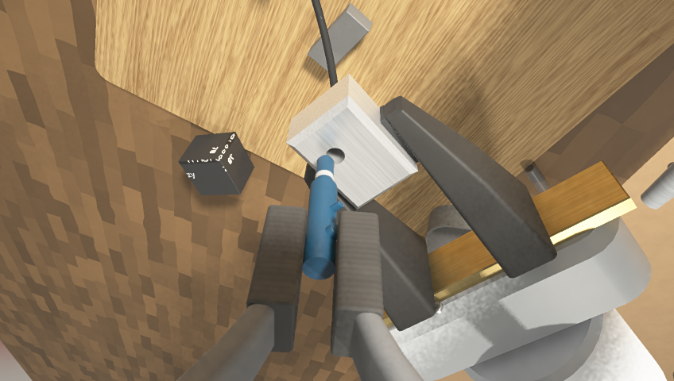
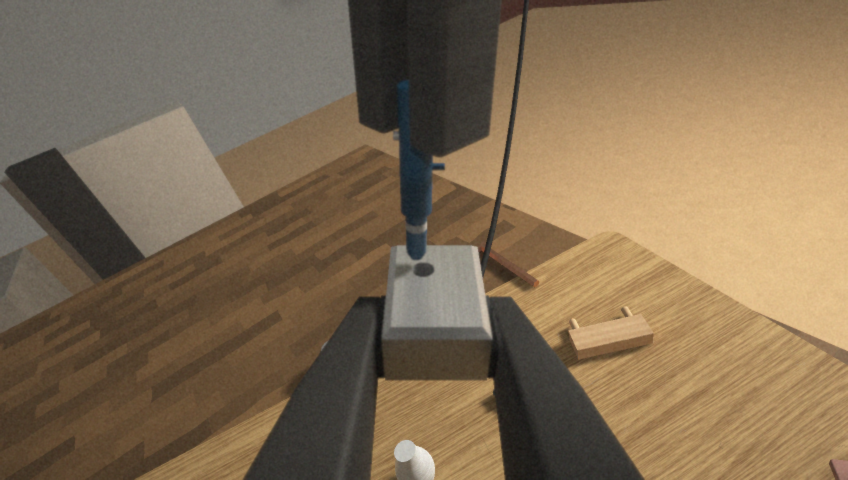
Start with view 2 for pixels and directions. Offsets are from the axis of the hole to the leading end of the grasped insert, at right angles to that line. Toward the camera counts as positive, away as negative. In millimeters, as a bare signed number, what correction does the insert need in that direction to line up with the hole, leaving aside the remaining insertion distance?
2.3
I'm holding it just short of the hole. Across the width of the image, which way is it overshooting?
To the left.
